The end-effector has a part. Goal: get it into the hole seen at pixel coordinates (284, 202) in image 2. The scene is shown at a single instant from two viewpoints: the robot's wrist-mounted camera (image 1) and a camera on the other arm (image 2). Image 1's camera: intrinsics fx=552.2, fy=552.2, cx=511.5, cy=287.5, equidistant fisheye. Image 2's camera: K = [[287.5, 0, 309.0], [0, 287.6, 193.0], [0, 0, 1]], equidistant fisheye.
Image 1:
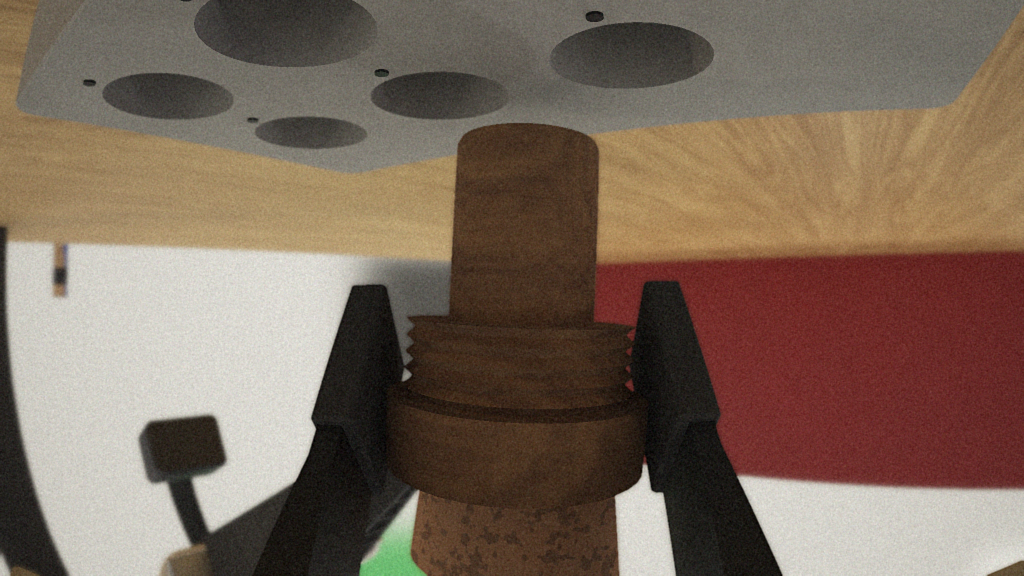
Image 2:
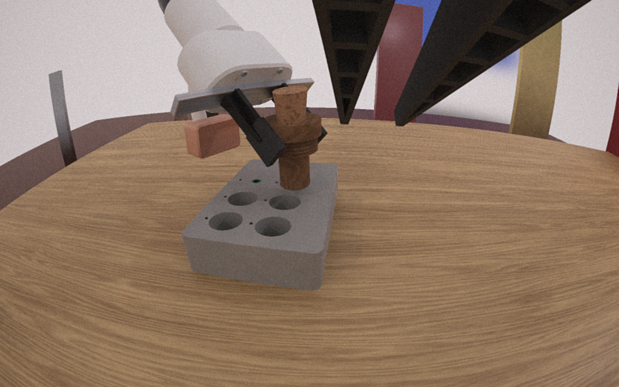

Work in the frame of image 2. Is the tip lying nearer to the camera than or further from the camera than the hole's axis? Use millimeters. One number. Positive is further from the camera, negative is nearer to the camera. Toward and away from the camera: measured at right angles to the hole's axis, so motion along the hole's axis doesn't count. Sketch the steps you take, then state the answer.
Image 2: tip at (295,183), hole at (284,202)
Image 1: tip at (528,143), hole at (440,98)
Let g be the gap along the axis, d the offset away from image 2's camera, and s the offset to the right in image 2
s ≈ 7.6 mm
In image 2 it looks 12.6 mm out along the axis: 0.88 g + 0.47 d - 0.01 s = 12.6
In image 1 it looks 6.5 mm out along the axis: 0.94 g - 0.26 d + 0.22 s = 6.5
Solving: g = 8.3 mm, d = 11.4 mm
Answer: +11.4

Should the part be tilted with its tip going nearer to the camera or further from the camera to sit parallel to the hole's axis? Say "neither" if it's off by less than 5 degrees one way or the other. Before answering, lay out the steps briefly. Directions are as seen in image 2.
If it were straight, the part would be seen about 66° from end-on
It's seen about 63° from end-on
Its back end leans 66 - 63 = 3° nearer to the camera, so its tip points further from the camera
Answer: neither

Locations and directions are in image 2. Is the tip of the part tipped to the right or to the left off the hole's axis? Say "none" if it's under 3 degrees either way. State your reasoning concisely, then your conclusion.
Tip at (295,183)
50 mm back along its center line: (291,114)
If it were straight, that would be at (294,113)
The difference has a component of 3.1 px to the left
At about 1.55 px/mm, that's 3.1 / 1.55 = 2.0 mm
Its back end leans asin(2.0 / 50) = 2° that way, so its tip points to the right
Answer: none
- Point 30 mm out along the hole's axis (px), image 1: (439,290)
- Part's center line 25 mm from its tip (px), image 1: (521,311)
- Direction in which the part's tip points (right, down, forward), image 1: [0.04, -1.00, 0.01]
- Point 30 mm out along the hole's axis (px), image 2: (283,160)
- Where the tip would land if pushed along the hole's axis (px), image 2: (295,194)
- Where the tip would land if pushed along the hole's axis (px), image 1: (527,91)
